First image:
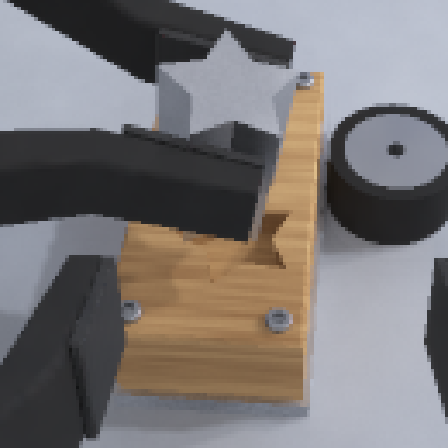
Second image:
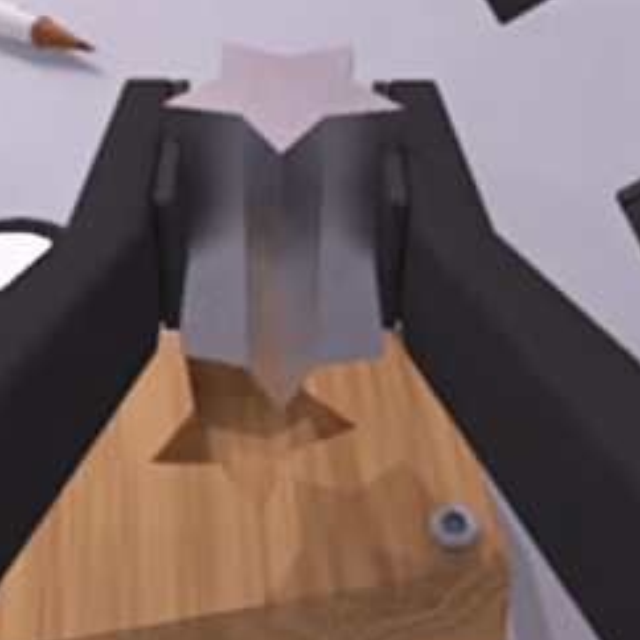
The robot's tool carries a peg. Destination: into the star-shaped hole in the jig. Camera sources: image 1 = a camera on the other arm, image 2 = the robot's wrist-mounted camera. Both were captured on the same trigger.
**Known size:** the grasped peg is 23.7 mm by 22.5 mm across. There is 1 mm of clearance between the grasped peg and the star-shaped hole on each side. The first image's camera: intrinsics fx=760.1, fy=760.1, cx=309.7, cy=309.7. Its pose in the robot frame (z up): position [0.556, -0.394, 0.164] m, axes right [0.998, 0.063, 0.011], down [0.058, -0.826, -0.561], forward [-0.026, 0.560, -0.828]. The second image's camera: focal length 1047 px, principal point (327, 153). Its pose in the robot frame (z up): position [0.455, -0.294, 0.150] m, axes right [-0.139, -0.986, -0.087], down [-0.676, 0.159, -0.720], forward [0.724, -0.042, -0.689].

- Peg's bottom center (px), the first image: (217, 199)
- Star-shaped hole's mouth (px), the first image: (237, 236)
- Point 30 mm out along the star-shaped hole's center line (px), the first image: (227, 138)
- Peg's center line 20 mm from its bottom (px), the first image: (225, 137)
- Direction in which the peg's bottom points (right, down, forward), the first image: [-0.18, 0.42, 0.89]
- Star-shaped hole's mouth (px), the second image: (250, 415)
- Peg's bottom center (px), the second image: (283, 333)
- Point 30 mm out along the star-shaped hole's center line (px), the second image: (214, 270)
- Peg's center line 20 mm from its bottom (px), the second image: (284, 195)
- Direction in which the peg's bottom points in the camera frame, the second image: [-0.03, 0.84, 0.54]
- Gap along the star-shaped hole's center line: 19.3 mm
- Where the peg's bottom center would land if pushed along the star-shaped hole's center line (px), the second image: (300, 421)
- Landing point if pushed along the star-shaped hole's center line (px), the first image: (225, 257)
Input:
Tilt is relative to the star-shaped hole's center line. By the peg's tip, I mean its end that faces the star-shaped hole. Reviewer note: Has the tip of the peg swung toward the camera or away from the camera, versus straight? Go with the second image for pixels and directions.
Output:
The tip has swung 9.5° toward the camera.
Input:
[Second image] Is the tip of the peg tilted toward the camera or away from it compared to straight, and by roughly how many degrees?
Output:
Toward the camera, 9.5°
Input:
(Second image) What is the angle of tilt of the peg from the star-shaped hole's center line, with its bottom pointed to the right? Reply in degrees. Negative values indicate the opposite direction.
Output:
-8.7
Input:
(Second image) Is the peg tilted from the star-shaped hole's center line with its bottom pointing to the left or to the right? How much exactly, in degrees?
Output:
8.7° left
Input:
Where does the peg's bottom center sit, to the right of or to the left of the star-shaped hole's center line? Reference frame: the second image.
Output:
Right
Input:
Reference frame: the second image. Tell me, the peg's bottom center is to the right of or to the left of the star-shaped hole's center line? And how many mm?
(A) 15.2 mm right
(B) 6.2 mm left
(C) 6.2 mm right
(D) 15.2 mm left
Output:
C
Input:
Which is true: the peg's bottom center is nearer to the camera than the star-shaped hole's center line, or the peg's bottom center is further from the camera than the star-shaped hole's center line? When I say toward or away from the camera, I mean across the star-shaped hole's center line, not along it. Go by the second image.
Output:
Nearer
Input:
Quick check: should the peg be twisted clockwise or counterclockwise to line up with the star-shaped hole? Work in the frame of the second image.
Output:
counterclockwise
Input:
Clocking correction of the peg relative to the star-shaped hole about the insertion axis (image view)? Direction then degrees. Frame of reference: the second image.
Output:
CCW 7.2 deg
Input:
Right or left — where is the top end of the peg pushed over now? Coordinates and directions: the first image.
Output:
It is pushed over to the right.
